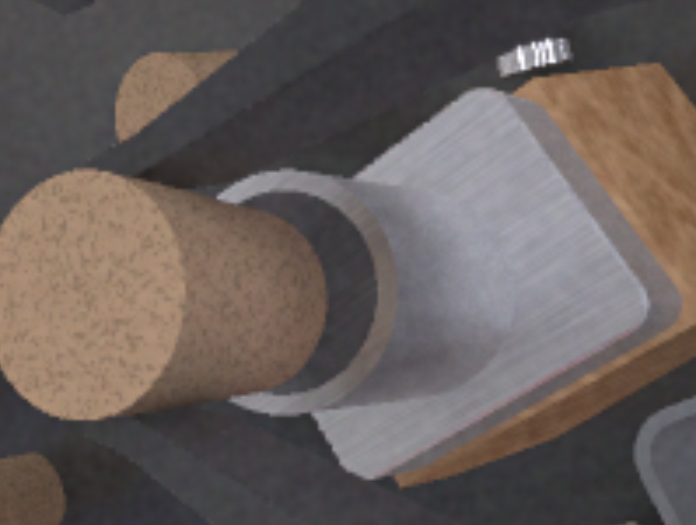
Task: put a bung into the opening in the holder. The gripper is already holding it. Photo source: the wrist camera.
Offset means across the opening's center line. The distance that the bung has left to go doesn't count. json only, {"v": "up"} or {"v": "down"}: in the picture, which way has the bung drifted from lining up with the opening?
{"v": "down"}
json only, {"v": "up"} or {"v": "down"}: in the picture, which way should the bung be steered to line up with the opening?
{"v": "up"}
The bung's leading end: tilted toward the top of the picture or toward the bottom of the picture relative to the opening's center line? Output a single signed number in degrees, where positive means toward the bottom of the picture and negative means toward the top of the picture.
+1
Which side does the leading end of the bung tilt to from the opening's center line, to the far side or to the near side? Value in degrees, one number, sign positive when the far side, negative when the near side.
-1
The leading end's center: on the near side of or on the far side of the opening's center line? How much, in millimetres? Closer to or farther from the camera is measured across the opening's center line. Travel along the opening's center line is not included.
3.4 mm to the far side
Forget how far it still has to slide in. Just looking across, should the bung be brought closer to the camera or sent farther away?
closer
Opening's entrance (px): (277, 292)
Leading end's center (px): (240, 302)
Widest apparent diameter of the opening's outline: 205 px
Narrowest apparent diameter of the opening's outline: 187 px
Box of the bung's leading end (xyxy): [162, 209, 326, 393]
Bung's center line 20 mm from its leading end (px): (169, 299)
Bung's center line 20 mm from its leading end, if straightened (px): (171, 302)
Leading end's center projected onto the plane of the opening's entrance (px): (258, 302)
